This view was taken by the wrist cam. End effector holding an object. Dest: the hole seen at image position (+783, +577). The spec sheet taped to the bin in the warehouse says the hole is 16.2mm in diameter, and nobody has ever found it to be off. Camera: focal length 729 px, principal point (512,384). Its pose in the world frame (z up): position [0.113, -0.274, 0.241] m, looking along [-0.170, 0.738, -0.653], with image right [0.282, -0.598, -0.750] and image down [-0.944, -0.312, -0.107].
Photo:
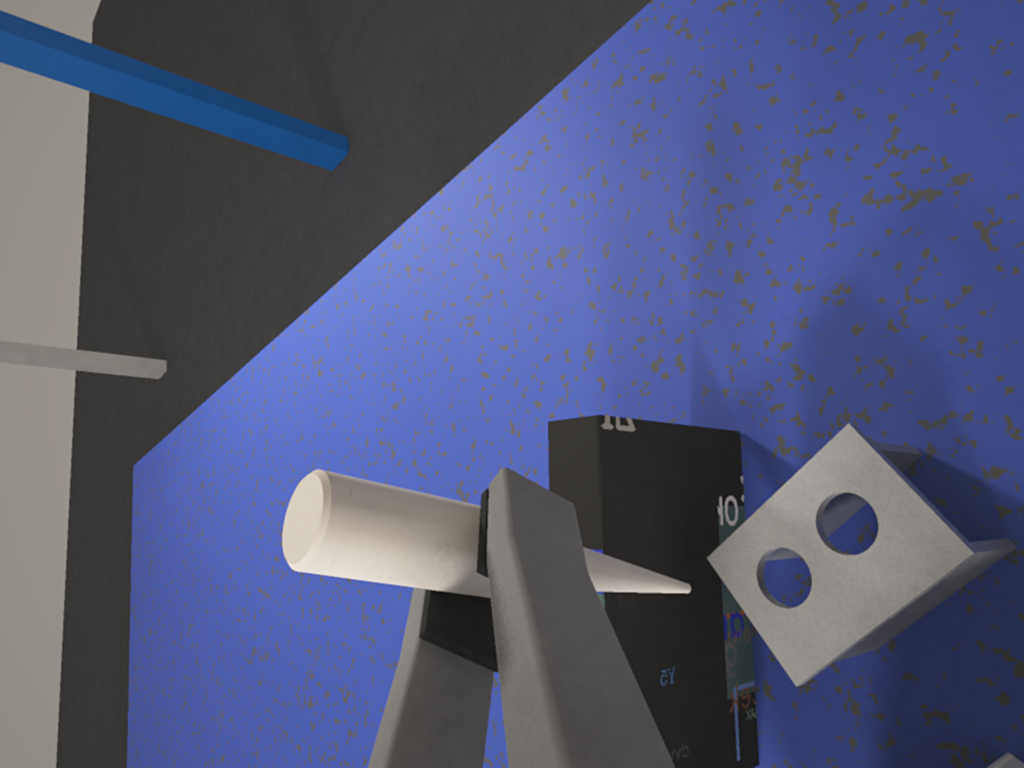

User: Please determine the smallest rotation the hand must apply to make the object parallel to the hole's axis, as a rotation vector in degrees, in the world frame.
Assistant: [7, -8, 0]
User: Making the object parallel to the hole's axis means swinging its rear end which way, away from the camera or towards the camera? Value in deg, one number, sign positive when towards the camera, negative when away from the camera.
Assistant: 1
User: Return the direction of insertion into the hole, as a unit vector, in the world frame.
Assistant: [0.00, 0.00, -1.00]
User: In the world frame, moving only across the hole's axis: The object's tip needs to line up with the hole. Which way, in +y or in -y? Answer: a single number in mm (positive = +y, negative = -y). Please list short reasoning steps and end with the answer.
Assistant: Move down in the image ≈ 0.4 mm, along [-0.81, -0.59, 0.00]
Move away from the camera ≈ -10.5 mm, along [-0.59, 0.81, 0.00]
y: 0.4 × -0.59 + -10.5 × 0.81 = -8.7 mm
So: -8.7
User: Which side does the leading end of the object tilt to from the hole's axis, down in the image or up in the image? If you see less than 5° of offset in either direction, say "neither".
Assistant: down
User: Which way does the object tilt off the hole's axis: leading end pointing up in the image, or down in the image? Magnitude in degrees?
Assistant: down, 11°
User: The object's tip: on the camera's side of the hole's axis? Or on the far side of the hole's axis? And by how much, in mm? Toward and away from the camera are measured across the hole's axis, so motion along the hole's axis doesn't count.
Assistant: far side, 10.5 mm
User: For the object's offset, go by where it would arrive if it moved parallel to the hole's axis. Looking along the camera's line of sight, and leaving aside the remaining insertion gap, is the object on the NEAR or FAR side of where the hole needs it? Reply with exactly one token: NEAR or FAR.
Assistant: FAR
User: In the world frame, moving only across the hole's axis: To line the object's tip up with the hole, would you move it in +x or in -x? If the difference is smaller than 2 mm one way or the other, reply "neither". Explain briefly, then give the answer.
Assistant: Move down in the image ≈ 0.4 mm, along [-0.81, -0.59, 0.00]
Move away from the camera ≈ -10.5 mm, along [-0.59, 0.81, 0.00]
x: 0.4 × -0.81 + -10.5 × -0.59 = 5.9 mm
So: +x
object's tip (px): (687,588)
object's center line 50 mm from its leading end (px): (541,562)
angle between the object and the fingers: 69°
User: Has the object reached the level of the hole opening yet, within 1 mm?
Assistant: no
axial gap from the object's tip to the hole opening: 29.8 mm
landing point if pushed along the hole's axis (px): (749,580)
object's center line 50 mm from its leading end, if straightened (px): (548,606)
